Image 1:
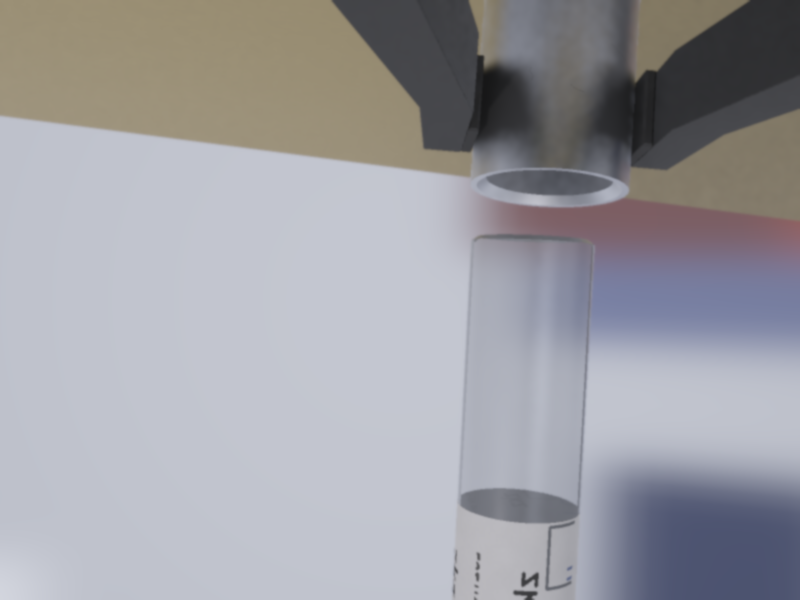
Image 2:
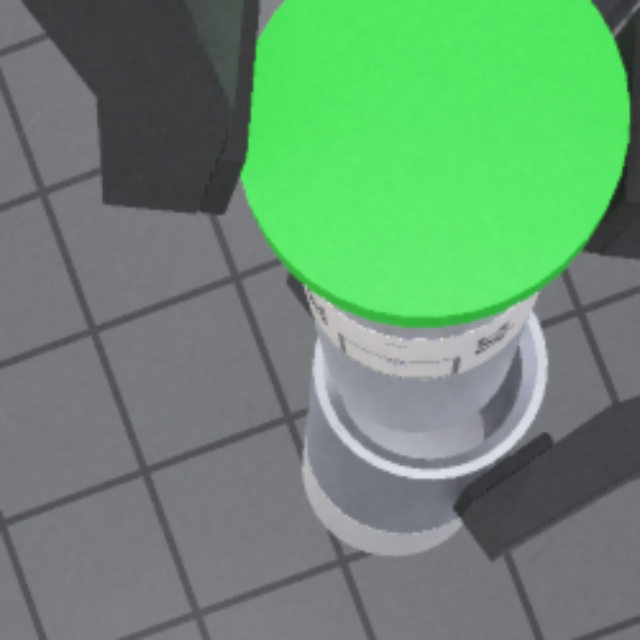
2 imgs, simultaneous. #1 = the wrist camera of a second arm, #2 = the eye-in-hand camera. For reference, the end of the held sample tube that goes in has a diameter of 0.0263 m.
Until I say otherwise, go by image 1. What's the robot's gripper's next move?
Swing the held sample tube's back end 7° towards the camera, pivoting on its tip. Shift the held sample tube 3 mm right and 1 mm towards the camera. Then guide it straight in.
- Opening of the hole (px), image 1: [548, 189]
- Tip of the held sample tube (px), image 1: [532, 238]
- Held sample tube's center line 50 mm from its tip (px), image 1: [519, 468]
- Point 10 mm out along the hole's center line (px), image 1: [544, 234]
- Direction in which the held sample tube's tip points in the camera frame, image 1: [0.05, -1.00, -0.02]
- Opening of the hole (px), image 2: [429, 365]
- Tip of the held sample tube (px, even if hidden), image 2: [418, 339]
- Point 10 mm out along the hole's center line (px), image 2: [435, 348]
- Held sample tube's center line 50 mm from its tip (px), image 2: [421, 273]
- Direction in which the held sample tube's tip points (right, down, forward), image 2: [0.16, 0.01, 0.99]
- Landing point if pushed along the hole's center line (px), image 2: [412, 357]
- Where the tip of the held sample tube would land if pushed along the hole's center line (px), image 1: [535, 189]
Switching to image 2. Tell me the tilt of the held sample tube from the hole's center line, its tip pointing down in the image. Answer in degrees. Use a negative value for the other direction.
-5
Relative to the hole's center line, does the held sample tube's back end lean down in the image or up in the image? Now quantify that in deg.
Down, 5°
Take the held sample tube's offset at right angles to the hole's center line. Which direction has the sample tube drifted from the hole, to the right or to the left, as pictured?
It has drifted to the left.
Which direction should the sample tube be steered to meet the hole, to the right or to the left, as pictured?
It should be steered to the right.
